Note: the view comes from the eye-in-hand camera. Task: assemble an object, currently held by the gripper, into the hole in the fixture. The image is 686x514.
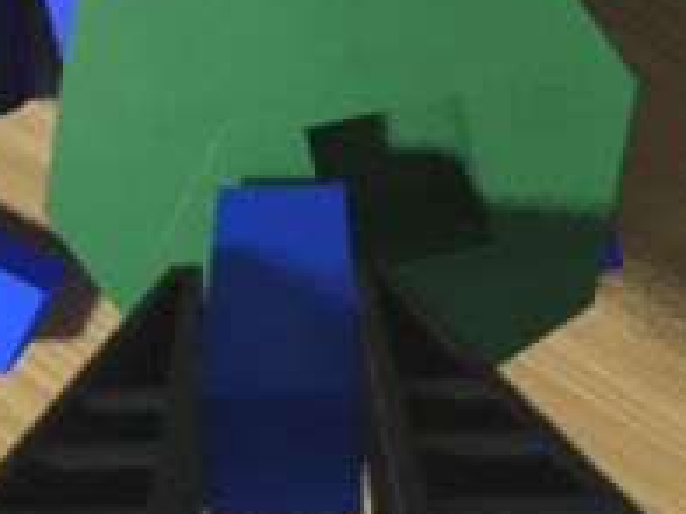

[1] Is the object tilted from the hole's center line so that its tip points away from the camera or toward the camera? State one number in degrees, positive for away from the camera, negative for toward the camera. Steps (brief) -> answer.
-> Tip at (283, 236)
30 mm back along its center line: (282, 421)
If it were straight, that would be at (284, 356)
The difference has a component of 68.1 px away from the camera
At about 9.94 px/mm, that's 68.1 / 9.94 = 6.9 mm
Its tail end leans asin(6.9 / 30) = 13° that way, so its tip points toward the camera
So: -13
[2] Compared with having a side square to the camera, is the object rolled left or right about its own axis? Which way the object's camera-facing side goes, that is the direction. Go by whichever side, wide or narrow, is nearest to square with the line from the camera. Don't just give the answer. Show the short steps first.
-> Across its tip, its midline runs from (222, 237) to (345, 235)
Square to the camera, that would run from (222, 235) to (345, 237)
So it's rolled about 3° left
So: Left
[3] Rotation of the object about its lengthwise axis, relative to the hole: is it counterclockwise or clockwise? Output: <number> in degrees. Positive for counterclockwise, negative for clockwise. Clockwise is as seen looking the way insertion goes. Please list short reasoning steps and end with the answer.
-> Across its tip, its midline runs from (222, 237) to (345, 235)
Matched to the hole, that would run from (224, 247) to (343, 225)
So it's rolled about 11° clockwise
So: -11
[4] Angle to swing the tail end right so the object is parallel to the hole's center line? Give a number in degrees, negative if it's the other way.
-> 3
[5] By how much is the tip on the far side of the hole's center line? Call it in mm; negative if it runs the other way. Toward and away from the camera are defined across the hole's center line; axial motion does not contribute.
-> 3.5
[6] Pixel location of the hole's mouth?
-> (399, 186)
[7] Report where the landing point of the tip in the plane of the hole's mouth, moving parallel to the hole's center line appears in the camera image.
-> (283, 230)
